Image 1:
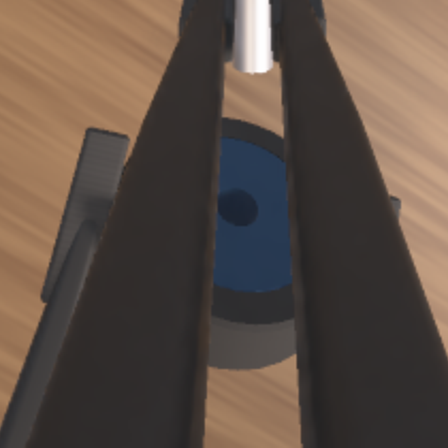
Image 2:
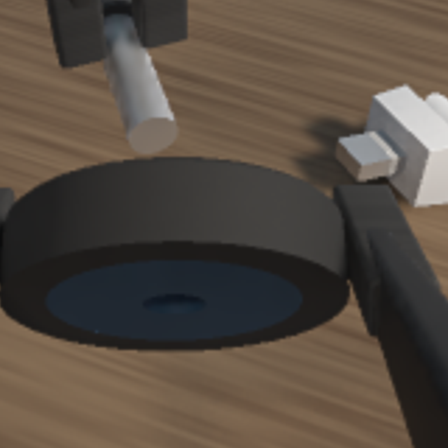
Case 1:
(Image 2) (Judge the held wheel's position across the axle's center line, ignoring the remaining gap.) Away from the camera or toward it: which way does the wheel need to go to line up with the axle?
away
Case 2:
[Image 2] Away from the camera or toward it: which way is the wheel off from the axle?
toward
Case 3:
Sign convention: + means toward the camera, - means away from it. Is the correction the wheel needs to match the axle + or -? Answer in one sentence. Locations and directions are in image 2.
The correction is -.
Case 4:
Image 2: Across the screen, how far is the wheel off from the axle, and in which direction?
1.9 mm to the left
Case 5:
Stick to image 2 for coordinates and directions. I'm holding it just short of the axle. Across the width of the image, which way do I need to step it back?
To the right.
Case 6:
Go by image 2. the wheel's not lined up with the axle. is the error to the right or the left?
to the left
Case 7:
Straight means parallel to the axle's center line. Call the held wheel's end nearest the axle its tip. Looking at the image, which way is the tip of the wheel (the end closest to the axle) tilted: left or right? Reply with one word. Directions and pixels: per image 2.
right
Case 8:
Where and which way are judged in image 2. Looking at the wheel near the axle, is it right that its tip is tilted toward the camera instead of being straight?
Yes
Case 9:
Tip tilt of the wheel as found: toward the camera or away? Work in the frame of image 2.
As found, the tip is tilted 15° toward the camera.
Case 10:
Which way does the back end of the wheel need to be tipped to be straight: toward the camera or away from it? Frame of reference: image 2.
The back end needs to be tipped toward the camera.
